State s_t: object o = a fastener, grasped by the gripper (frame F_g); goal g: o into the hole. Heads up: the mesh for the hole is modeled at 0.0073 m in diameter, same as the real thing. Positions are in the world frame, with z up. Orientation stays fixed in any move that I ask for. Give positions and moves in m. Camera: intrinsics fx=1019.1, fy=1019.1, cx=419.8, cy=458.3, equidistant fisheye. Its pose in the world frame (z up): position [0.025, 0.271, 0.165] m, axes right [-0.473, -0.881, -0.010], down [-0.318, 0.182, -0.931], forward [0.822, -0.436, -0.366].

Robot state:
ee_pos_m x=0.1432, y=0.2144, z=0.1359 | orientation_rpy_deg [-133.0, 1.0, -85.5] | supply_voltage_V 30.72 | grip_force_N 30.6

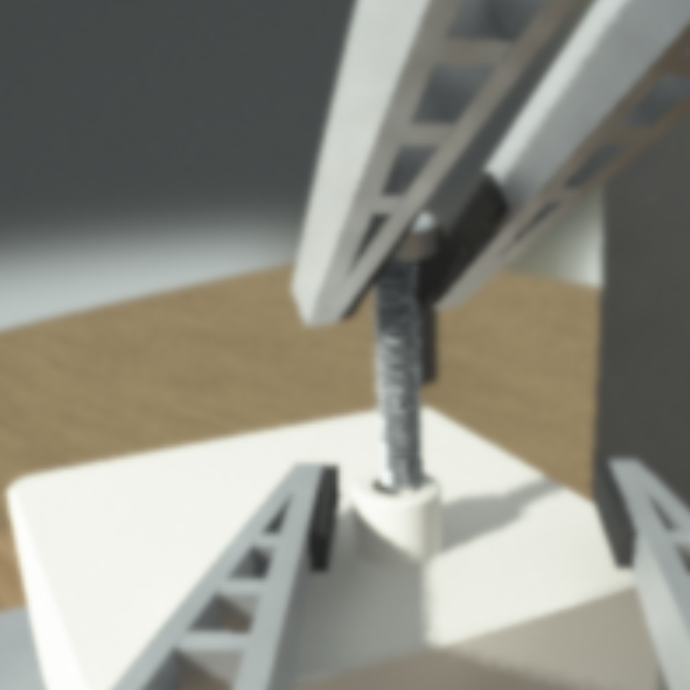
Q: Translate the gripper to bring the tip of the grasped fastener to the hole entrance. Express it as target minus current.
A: x=0.0000, y=0.0010, z=-0.0003
